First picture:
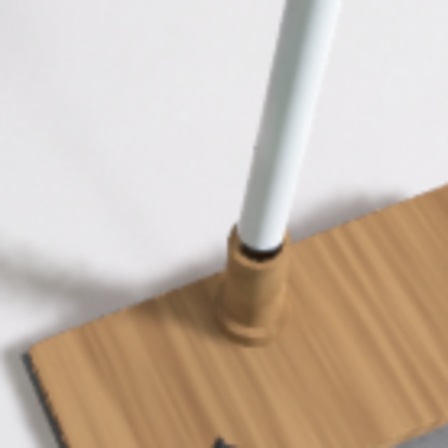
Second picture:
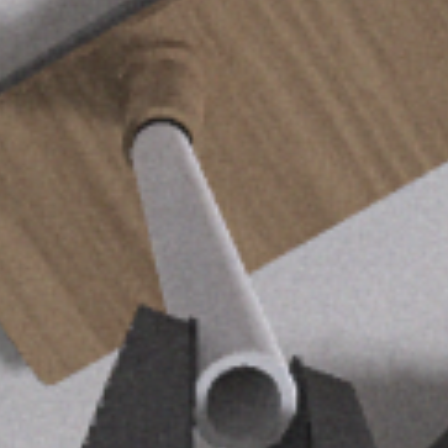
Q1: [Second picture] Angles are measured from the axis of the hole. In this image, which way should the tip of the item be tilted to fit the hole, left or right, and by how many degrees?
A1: Right, 4 degrees
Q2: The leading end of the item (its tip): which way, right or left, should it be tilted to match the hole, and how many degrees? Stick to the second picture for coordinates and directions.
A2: Right, 4°
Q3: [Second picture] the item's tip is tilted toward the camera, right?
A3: no
